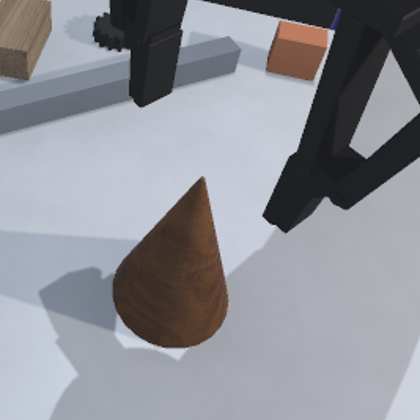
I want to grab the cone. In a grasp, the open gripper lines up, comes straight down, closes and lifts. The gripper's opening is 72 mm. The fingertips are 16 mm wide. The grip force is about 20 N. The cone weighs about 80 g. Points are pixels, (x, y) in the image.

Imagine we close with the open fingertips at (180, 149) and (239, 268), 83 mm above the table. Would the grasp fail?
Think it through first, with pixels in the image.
Way in: clear.
The fingers overlap it by 22 mm from their tips.
Width at the pads: 15 mm
Once gripped, the pads press on it about 15° from head-on.
Weight: about 80 g
Center of mass: (176, 268), 3 mm horizontally from the middle of where it's gripped
The pads can hold that.
Answer: No.
